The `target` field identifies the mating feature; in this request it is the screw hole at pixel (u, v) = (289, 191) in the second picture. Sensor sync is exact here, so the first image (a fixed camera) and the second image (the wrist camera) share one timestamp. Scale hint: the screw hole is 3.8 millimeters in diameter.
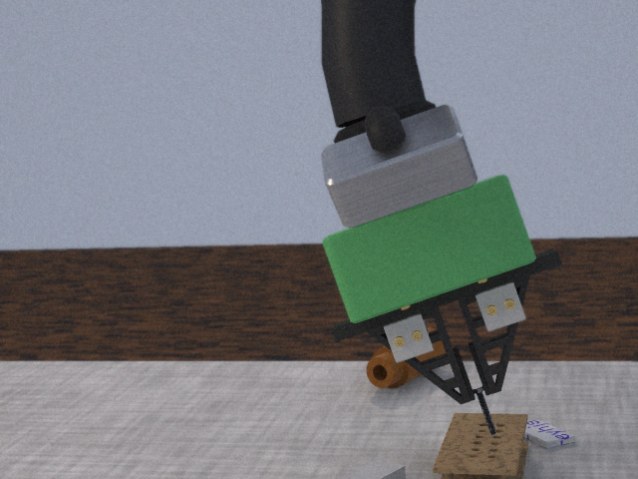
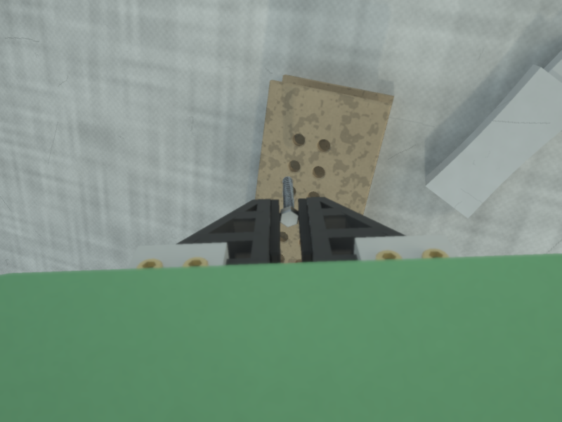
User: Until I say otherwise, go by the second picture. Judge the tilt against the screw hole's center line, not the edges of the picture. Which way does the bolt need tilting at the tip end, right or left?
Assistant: Right
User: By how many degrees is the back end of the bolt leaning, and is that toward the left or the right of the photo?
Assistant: 17°, toward the right.
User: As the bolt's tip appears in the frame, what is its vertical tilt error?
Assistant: Tip tilted up
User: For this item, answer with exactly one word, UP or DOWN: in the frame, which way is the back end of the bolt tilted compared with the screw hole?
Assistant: DOWN
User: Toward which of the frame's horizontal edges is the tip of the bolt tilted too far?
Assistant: Toward the top edge
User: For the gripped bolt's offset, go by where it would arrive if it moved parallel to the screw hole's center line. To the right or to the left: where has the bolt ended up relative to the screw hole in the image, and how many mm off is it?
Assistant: To the right, 1 mm
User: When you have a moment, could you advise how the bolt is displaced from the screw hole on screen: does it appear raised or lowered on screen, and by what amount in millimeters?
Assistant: Raised, 6 mm
